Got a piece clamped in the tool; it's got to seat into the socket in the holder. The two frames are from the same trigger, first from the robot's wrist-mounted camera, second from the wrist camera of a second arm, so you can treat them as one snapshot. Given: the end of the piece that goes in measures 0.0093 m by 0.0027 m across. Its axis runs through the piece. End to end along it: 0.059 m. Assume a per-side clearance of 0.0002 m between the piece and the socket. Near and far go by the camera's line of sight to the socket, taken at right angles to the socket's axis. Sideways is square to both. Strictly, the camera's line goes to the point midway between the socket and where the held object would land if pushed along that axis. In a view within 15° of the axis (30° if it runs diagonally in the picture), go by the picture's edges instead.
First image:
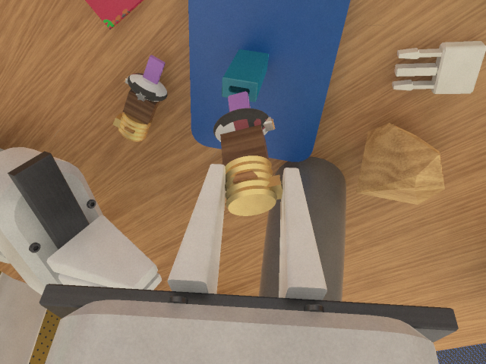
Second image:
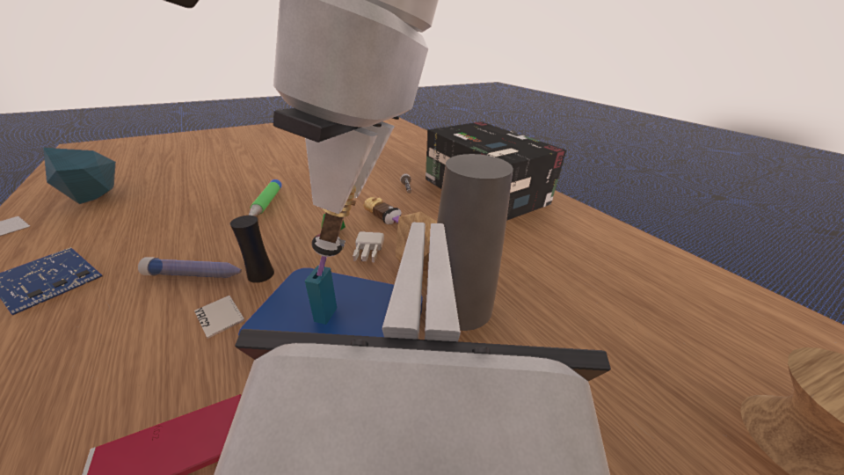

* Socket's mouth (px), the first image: (239, 90)
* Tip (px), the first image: (238, 95)
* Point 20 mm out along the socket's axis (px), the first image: (229, 111)
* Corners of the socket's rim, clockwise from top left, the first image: (228, 85), (249, 88), (249, 95), (228, 91)
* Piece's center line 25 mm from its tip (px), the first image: (243, 136)
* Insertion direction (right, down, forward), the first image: [0.18, -0.63, 0.75]
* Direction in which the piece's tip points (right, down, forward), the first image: [-0.10, -0.81, 0.57]
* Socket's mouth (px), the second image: (317, 273)
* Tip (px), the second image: (320, 272)
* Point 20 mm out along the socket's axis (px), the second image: (313, 248)
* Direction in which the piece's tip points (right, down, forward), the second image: [-0.33, 0.89, 0.32]
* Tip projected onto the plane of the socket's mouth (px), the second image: (320, 274)
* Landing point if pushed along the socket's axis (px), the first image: (238, 93)
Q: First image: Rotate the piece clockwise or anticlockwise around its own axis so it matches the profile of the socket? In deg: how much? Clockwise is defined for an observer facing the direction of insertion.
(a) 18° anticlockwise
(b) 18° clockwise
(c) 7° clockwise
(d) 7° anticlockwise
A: b
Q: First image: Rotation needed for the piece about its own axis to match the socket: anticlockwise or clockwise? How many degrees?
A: 18° clockwise
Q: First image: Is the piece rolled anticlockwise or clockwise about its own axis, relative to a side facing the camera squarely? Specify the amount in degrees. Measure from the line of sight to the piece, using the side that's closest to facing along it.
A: 9° anticlockwise
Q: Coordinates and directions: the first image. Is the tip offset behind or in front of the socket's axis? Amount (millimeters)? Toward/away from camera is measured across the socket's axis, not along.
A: 2 mm behind
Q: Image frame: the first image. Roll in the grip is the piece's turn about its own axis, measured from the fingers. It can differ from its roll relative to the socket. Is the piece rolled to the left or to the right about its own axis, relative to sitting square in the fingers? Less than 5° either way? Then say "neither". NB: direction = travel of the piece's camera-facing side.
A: Left
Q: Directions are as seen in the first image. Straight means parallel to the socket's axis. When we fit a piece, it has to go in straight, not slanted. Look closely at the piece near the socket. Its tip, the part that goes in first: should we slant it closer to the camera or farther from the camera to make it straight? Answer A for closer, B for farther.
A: B
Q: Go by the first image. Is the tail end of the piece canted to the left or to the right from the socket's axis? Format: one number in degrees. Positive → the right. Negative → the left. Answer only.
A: 21
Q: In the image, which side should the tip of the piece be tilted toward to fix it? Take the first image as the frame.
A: Right
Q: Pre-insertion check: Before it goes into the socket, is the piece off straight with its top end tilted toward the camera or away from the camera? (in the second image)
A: Its top end is tilted 7° away from the camera.
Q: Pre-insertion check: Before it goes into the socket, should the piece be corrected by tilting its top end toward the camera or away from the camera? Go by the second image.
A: Its top end should be tilted 7° toward the camera.
